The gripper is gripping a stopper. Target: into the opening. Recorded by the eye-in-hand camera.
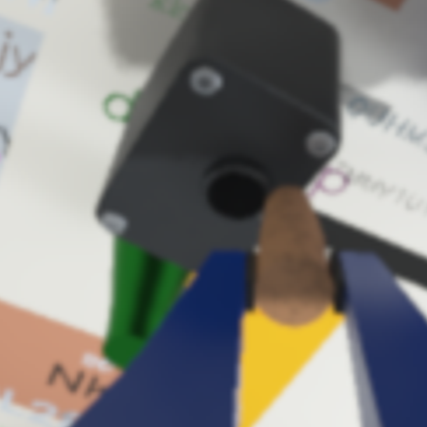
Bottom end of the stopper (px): (289, 207)
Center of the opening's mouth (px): (236, 196)
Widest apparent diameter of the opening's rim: 62 px
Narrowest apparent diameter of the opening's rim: 48 px
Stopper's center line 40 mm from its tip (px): (294, 288)
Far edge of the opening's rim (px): (234, 219)
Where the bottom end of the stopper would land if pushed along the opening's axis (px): (289, 200)
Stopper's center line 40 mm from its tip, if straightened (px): (278, 344)
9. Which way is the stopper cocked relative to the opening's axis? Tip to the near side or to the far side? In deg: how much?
Far side, 19 deg
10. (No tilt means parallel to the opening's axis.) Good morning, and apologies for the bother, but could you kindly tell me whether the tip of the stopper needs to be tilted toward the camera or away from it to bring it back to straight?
Toward
